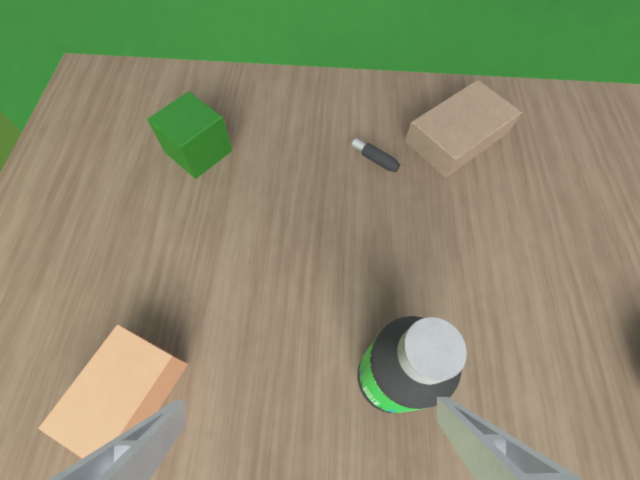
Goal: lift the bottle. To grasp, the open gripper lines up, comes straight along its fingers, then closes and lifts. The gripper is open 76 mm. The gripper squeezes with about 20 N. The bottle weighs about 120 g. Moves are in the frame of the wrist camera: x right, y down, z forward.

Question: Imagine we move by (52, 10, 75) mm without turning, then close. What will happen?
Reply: It's held firmly, and lifts cleanly.

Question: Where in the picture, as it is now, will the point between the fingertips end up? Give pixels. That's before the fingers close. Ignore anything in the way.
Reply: (418, 363)

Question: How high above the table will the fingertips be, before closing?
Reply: 89 mm
